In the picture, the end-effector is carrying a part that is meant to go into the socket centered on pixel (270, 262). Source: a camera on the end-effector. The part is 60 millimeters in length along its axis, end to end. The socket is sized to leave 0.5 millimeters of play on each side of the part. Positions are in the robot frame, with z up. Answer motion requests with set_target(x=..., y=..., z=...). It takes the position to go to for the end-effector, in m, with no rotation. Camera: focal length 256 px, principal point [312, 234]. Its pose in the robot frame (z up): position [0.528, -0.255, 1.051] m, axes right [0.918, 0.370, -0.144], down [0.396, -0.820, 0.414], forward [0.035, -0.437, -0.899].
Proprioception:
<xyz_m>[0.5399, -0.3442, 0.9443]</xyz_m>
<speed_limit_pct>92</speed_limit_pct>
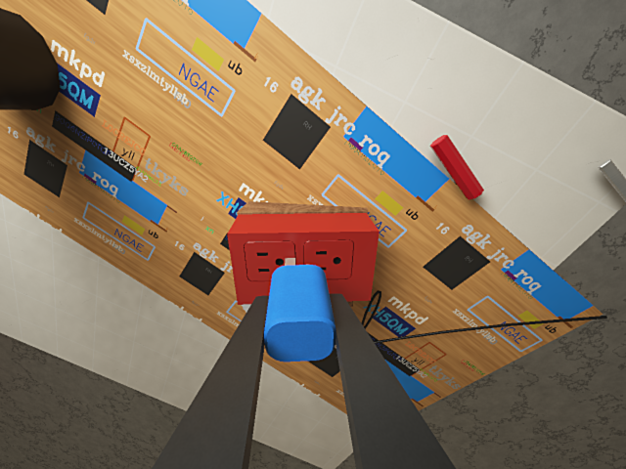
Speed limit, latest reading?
92%
